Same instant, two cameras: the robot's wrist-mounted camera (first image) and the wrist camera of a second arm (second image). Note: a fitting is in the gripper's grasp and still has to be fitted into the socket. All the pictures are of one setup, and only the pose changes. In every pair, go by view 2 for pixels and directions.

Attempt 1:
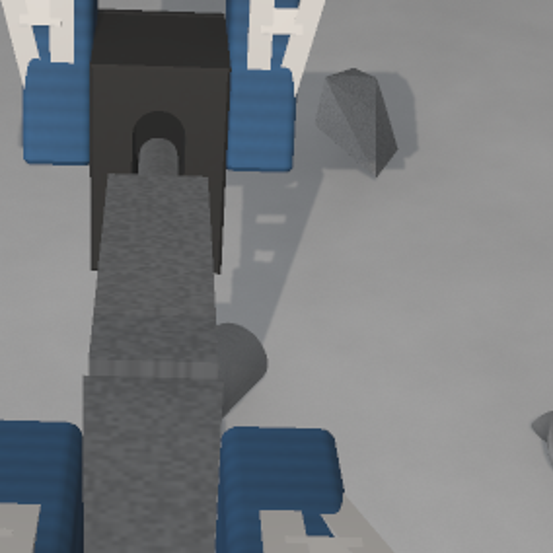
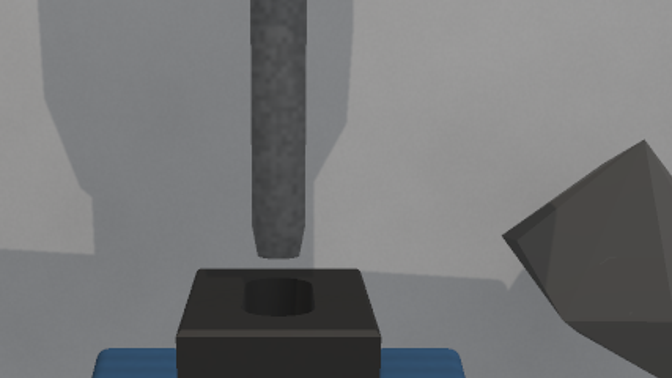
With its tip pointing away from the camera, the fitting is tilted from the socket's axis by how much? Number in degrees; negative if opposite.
0

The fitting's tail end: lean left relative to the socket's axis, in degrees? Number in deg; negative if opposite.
0

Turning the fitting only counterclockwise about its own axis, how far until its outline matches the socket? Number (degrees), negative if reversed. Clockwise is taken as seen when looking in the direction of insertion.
0
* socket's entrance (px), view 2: [278, 295]
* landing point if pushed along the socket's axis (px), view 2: [278, 295]
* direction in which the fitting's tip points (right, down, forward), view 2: [0.00, 0.94, 0.35]
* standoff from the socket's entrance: 4 mm

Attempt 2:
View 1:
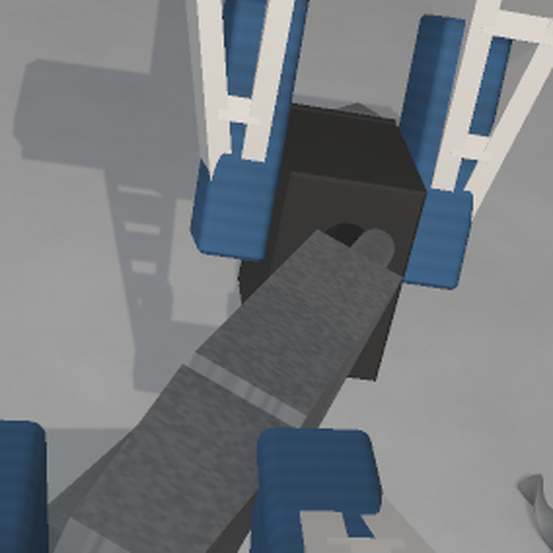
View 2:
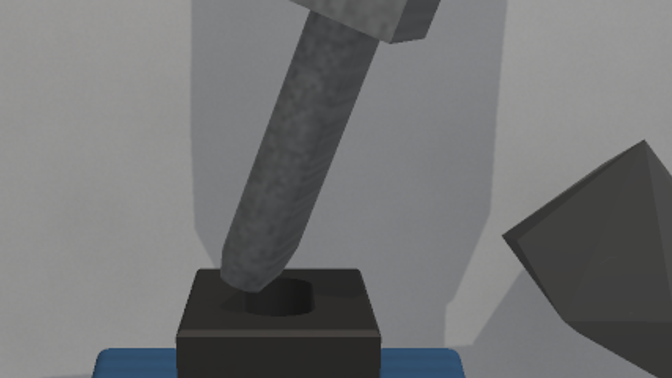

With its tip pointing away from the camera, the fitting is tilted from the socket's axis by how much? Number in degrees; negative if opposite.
6

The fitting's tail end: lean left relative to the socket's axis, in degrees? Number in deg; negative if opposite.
-21

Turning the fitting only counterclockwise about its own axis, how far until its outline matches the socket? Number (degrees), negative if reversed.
14
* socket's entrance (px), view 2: [278, 295]
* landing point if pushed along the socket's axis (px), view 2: [252, 302]
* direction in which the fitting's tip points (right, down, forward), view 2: [-0.36, 0.84, 0.41]
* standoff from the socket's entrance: 2 mm

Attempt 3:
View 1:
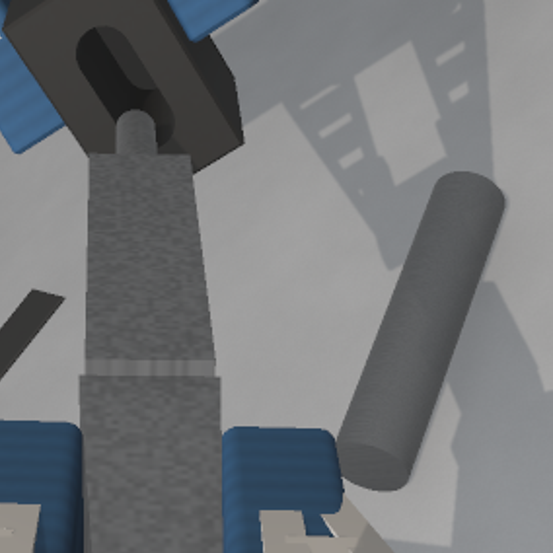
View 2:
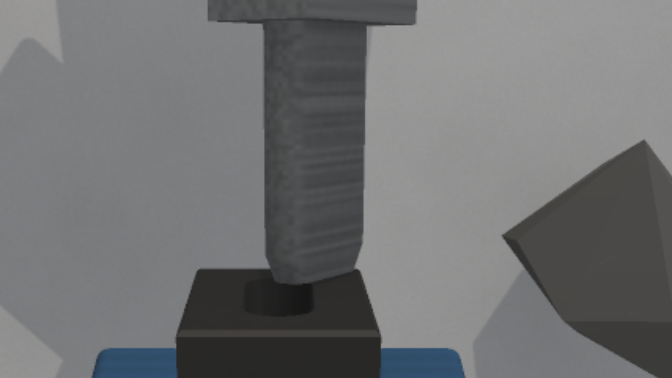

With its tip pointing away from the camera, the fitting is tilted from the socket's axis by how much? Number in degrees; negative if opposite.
-2

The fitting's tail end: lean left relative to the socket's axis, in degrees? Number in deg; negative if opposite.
0

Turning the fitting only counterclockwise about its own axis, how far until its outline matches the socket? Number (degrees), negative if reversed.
34
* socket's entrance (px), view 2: [278, 295]
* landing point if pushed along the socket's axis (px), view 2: [315, 279]
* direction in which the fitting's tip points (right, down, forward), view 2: [0.00, 0.95, 0.31]
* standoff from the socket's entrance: 0 mm

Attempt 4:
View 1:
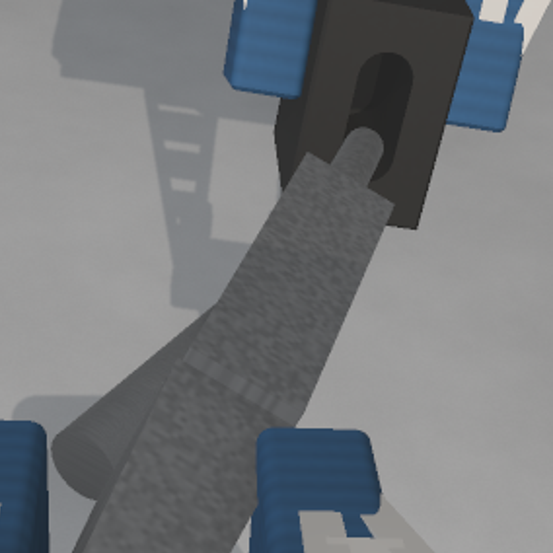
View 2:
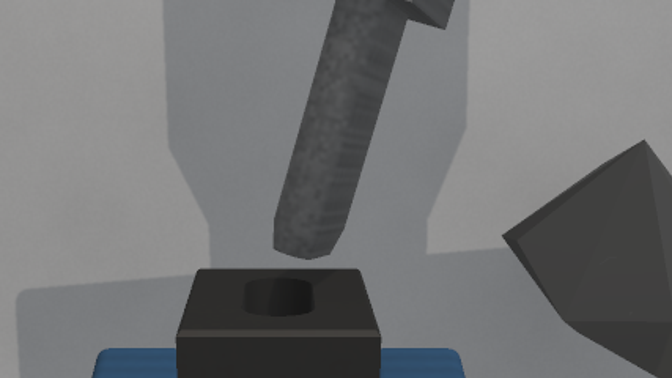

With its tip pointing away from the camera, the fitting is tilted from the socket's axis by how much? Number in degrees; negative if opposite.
-3

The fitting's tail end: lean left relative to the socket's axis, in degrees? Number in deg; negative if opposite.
-16

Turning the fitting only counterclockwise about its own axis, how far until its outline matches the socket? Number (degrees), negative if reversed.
17
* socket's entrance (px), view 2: [278, 295]
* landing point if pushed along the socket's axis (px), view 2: [302, 282]
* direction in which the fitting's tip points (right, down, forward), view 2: [-0.28, 0.91, 0.30]
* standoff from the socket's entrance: 3 mm

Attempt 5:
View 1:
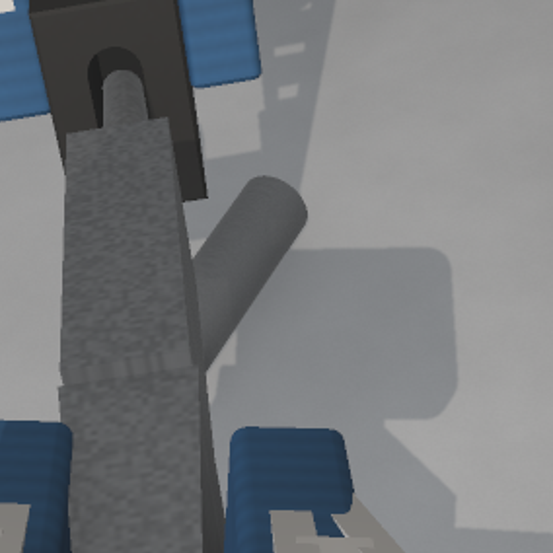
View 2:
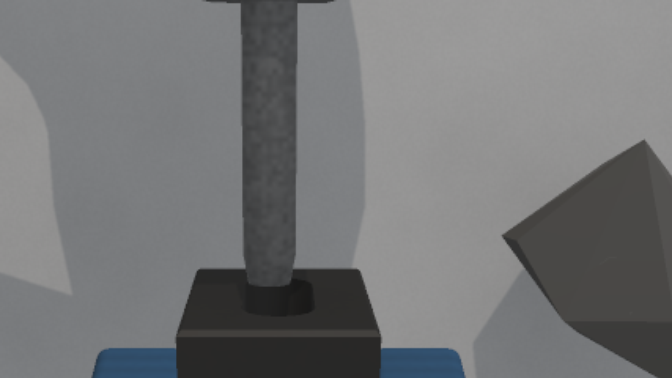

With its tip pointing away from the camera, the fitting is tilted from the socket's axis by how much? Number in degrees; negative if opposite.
0

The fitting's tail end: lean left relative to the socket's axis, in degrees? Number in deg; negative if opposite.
0

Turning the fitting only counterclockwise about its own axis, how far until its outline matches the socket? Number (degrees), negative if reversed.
0
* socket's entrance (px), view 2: [278, 295]
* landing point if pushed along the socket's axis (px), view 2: [269, 296]
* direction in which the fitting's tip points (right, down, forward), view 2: [0.00, 0.94, 0.35]
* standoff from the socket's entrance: 2 mm

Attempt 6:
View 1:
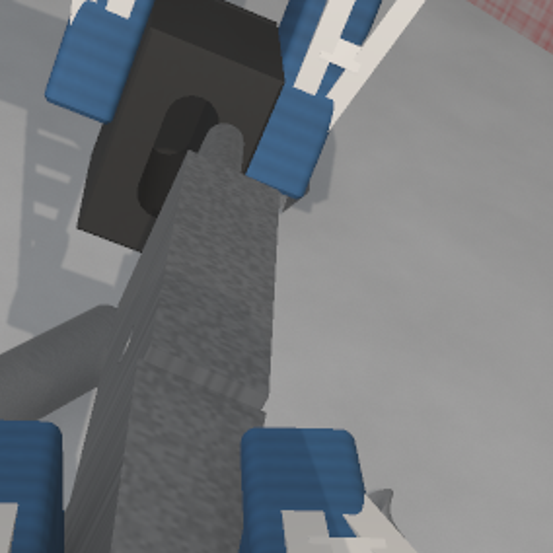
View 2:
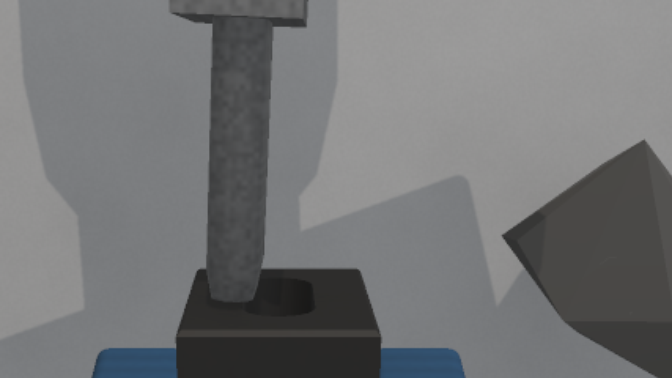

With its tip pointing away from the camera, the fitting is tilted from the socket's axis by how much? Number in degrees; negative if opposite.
-2

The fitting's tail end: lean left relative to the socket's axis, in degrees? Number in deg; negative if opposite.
-3

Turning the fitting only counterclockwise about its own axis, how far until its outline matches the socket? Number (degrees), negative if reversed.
2
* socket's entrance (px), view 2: [278, 295]
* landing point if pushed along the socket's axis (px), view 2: [235, 297]
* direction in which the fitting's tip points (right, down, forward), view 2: [-0.04, 0.95, 0.31]
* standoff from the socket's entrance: 1 mm
